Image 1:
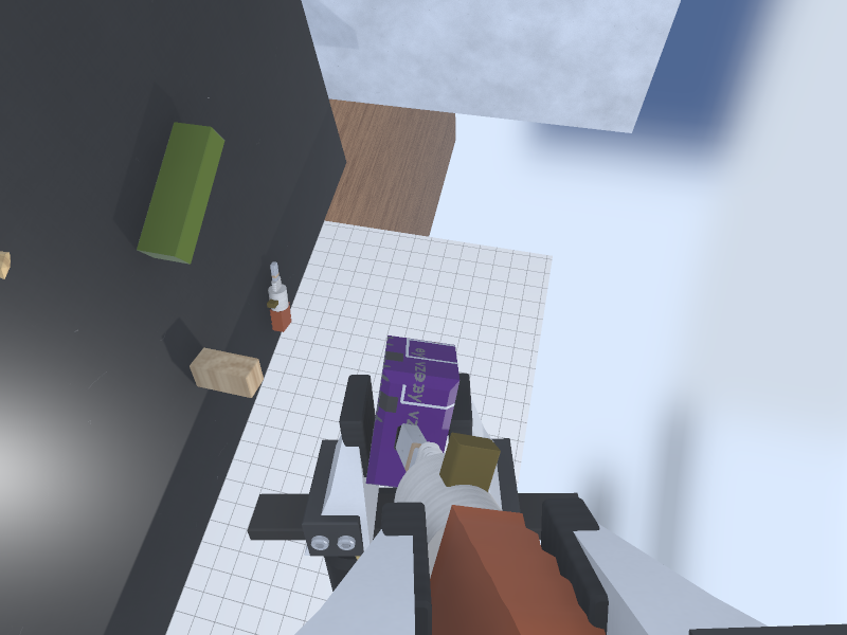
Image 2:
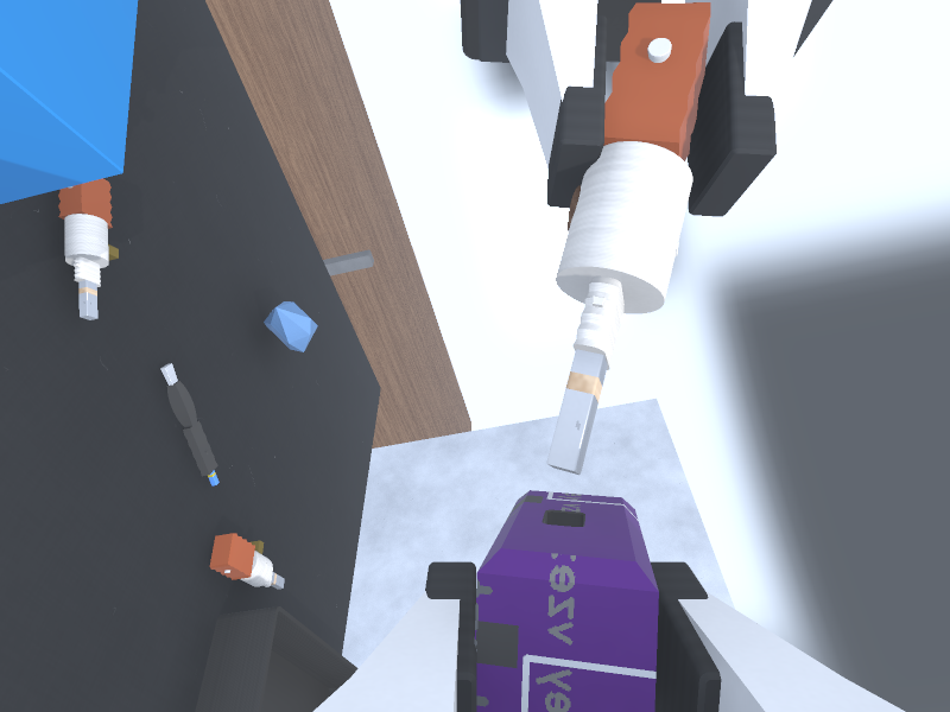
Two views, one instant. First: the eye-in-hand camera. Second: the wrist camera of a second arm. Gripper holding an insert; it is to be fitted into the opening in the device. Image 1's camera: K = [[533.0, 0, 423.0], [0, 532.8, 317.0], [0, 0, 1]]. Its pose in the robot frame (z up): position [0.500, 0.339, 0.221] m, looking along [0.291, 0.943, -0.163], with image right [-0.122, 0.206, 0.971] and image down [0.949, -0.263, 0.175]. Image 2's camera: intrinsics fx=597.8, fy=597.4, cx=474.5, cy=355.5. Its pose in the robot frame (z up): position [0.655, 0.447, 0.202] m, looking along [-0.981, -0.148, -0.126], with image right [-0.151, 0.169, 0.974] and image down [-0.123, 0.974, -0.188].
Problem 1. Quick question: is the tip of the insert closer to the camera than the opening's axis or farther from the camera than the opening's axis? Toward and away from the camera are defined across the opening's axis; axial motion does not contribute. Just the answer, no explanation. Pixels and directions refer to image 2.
farther

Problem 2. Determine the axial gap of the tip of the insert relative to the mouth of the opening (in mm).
5.7

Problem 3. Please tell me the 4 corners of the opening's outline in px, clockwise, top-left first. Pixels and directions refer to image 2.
(547, 509), (584, 512), (583, 527), (542, 523)

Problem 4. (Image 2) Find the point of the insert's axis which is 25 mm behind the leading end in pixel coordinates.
(604, 309)

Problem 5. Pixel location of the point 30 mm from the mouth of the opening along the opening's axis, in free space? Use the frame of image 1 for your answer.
(402, 528)

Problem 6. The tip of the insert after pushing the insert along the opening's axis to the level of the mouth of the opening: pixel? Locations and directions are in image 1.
(407, 423)

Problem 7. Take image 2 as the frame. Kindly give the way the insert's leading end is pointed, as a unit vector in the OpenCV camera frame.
[-0.28, 0.94, -0.19]

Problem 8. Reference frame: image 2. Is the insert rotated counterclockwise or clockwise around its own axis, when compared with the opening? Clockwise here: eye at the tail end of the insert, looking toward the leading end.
clockwise

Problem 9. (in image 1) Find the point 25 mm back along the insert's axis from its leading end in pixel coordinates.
(433, 489)

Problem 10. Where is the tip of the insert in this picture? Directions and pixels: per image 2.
(563, 469)

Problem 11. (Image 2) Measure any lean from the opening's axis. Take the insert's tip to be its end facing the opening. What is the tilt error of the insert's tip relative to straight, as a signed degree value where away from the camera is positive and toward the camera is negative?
-13°

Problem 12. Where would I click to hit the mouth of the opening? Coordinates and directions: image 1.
(406, 439)

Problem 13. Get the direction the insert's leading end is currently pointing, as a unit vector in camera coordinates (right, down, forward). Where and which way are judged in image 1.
[-0.24, -0.20, 0.95]

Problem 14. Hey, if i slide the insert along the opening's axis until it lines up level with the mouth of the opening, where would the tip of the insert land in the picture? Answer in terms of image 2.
(562, 509)

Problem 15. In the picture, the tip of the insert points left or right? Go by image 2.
left

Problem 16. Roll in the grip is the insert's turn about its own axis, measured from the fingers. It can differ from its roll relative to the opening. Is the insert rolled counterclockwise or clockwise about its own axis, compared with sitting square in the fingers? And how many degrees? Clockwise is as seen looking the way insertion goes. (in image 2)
16° clockwise

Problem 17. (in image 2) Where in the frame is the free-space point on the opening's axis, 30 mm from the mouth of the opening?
(572, 298)

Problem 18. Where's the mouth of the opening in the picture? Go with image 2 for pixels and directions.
(564, 518)

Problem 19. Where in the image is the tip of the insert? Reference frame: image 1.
(406, 436)
